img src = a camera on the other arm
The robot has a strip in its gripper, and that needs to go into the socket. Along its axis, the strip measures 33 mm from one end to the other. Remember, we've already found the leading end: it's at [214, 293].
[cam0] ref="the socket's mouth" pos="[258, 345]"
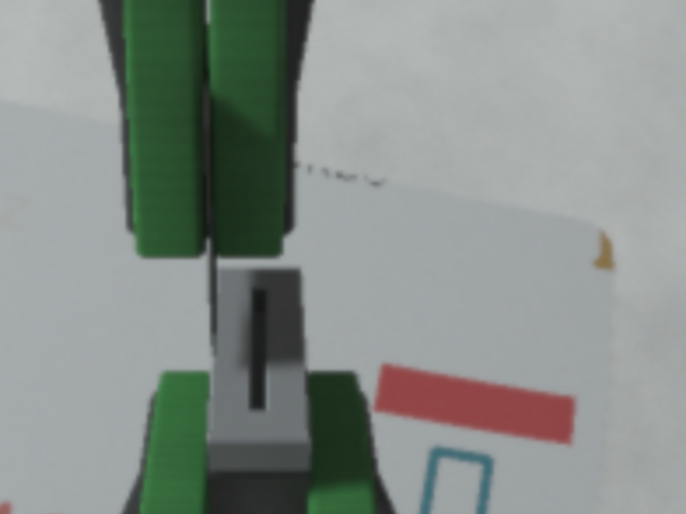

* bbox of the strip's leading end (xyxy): [211, 239, 217, 355]
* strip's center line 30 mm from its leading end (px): [207, 93]
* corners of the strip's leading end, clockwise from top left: [211, 239], [216, 239], [217, 355], [211, 355]
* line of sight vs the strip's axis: 46°
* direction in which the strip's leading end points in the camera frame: [0.00, 0.86, 0.52]
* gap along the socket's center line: 3.6 mm
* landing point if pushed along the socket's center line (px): [214, 315]

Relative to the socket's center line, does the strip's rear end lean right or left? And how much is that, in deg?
0°

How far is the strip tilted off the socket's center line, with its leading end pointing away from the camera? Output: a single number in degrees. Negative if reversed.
5

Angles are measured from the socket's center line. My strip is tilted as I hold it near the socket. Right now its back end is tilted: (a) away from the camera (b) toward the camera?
b

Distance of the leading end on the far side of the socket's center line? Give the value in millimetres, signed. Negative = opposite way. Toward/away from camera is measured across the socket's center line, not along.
5.9

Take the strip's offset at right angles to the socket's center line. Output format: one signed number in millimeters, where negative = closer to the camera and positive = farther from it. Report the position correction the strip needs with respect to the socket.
-5.9

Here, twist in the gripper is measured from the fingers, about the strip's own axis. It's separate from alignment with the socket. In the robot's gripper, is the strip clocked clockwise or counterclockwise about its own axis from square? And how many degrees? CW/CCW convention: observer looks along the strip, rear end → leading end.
counterclockwise, 2°
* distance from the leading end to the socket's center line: 8.0 mm
